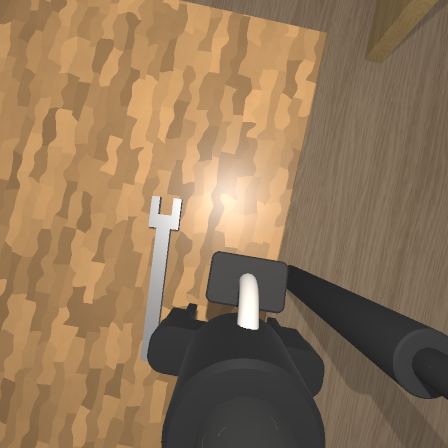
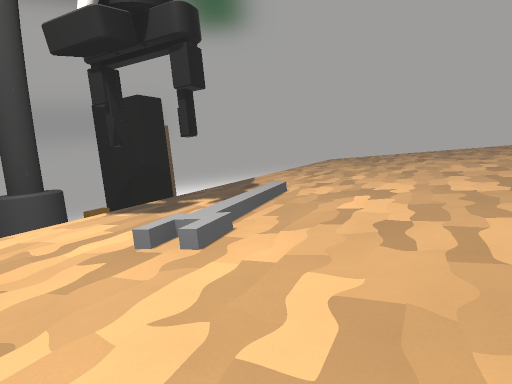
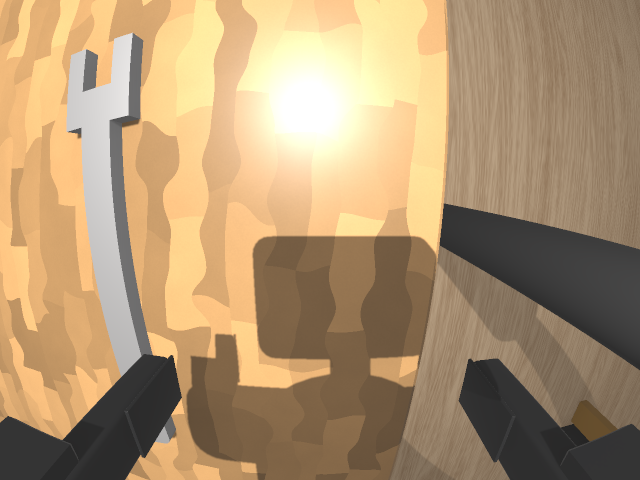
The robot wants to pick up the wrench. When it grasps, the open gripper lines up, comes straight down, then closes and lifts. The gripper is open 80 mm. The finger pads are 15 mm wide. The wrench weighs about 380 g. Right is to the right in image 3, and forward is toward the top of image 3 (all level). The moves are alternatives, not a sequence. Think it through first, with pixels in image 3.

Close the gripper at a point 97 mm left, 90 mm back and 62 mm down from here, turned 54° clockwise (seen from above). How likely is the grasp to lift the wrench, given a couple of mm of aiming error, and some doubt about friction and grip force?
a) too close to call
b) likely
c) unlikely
Open fingertips: (114, 385) and (205, 474)
Their height above the table: 5 mm
Way in: clear.
The fingers overlap it by 6 mm from their tips.
They meet a corner or a slope.
That's too steep for friction to hold.
Answer: c

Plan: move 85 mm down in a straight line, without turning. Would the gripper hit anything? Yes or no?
Path of the gripper's tip: (320, 387) to (321, 288)
Height above the table: 67 mm to -18 mm
After 67 mm, a finger hits the table at (411, 285).
Answer: Yes
